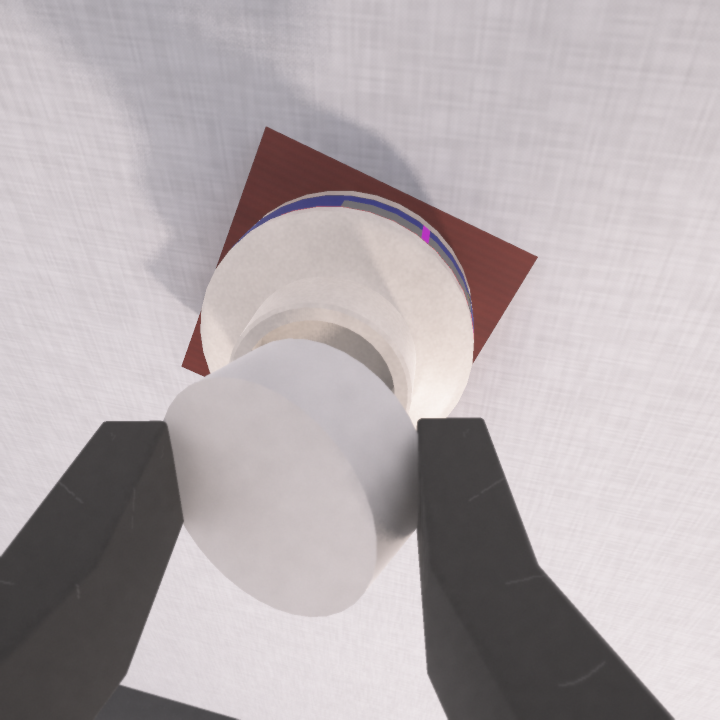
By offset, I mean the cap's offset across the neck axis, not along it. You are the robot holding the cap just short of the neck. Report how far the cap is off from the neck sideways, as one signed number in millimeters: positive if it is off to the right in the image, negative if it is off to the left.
+3.8 mm
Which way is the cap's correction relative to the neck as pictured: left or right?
Left
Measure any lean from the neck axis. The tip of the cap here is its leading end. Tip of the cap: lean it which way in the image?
Left
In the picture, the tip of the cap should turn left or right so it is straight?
left
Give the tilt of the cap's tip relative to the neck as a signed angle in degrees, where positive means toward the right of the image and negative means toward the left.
+23°
